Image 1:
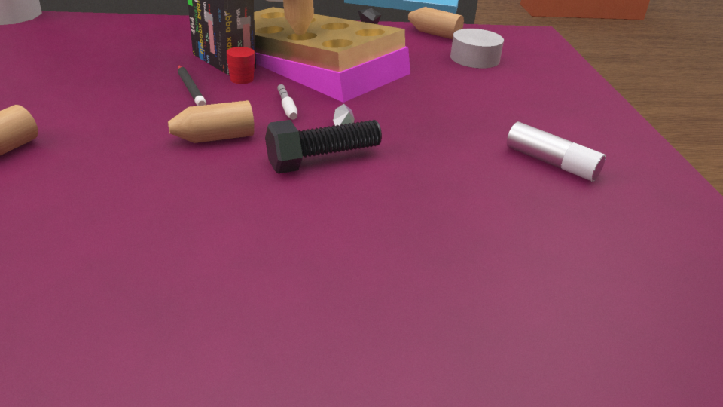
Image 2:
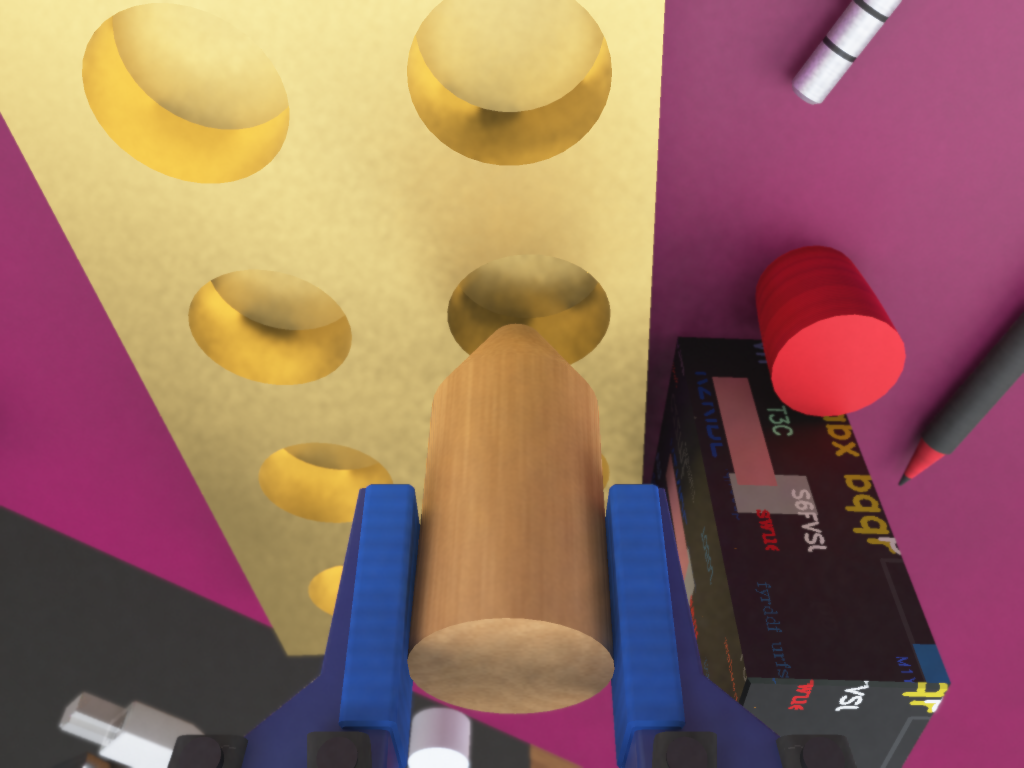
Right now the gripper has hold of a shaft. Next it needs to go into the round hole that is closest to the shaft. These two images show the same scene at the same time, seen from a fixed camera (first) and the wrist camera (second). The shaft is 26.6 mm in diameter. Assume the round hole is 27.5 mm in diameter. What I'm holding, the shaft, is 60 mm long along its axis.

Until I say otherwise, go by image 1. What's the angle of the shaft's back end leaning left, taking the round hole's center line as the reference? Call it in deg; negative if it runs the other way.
-1
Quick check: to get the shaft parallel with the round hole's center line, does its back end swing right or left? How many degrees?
1 degree left
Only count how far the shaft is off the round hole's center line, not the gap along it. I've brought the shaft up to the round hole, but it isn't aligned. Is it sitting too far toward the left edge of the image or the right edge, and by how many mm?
The left edge, 1.1 mm
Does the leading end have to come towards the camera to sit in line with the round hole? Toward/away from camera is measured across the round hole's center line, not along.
yes
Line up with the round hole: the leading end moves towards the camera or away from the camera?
towards
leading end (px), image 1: (300, 33)
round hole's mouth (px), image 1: (302, 36)
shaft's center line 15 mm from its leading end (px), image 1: (299, 16)
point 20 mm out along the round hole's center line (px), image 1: (300, 14)
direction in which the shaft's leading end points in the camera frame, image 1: [0.03, 0.87, 0.48]
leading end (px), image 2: (516, 342)
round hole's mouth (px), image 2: (528, 317)
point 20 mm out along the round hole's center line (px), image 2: (530, 407)
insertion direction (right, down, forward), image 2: [0.00, -0.74, 0.68]
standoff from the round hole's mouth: 1.6 mm
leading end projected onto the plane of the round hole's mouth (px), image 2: (516, 335)
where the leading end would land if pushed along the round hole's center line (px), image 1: (300, 35)
